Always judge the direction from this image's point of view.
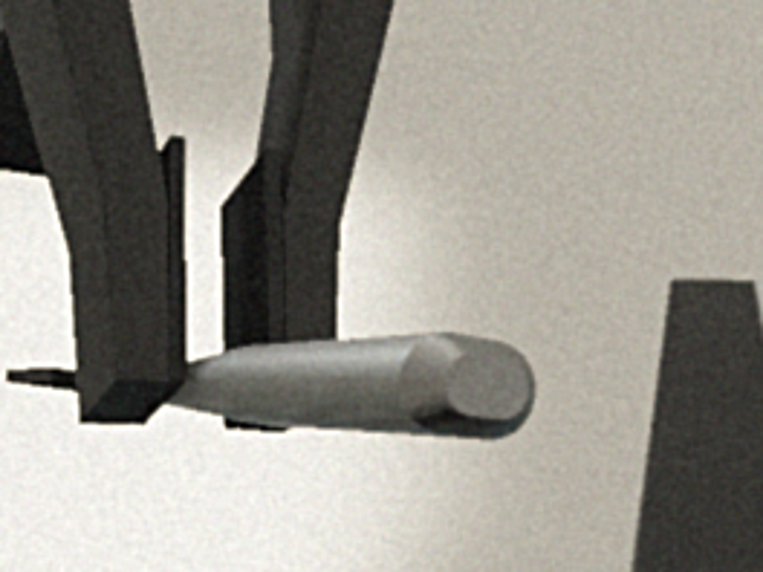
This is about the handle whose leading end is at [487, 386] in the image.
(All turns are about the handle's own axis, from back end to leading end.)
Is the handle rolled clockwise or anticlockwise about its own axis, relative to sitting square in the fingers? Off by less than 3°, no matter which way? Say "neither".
Clockwise
